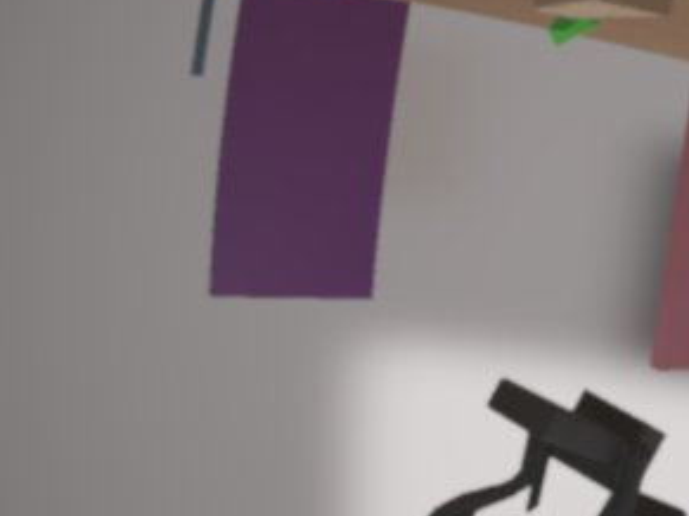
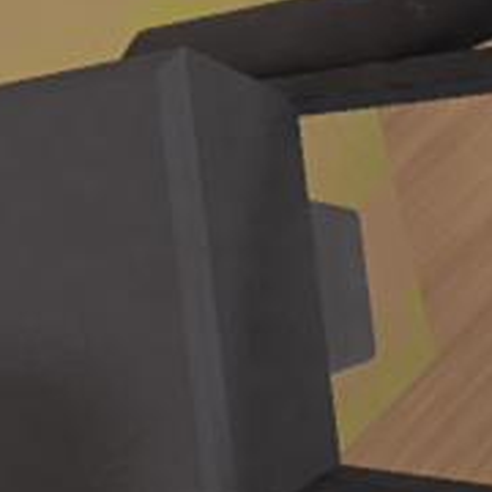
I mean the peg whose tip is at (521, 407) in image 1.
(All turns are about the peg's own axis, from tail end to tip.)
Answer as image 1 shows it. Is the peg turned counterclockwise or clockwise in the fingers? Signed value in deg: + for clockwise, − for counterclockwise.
+7

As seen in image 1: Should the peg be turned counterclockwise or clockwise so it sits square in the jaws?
Counterclockwise

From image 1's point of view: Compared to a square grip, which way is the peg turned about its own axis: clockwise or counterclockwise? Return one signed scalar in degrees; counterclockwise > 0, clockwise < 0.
-7

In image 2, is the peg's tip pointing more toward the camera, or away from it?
Away
